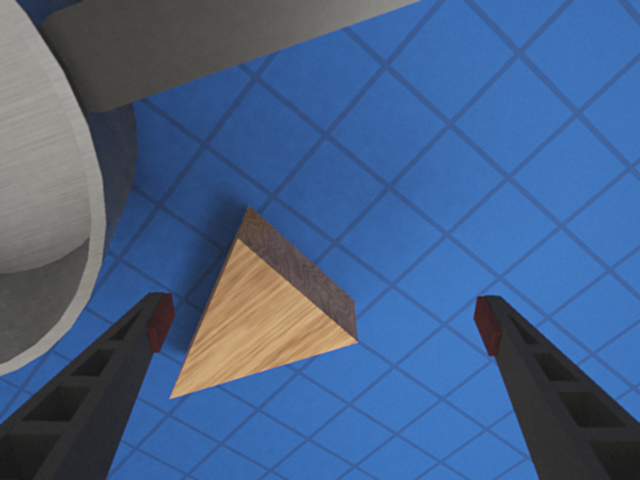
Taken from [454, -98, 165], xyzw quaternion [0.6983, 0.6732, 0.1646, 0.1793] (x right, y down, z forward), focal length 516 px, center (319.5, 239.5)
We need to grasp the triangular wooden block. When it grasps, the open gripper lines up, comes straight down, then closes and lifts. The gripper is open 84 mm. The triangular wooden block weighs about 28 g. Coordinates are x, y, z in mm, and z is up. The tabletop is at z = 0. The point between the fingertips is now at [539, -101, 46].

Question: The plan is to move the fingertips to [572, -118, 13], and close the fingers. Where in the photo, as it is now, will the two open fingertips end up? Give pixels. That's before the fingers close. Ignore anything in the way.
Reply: [167, 328] and [395, 330]

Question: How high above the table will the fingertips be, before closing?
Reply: 13 mm

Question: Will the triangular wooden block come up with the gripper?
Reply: Yes.

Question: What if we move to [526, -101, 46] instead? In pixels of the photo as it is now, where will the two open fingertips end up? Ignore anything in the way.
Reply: [166, 267] and [479, 269]

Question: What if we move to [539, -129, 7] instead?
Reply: [126, 240] and [367, 242]
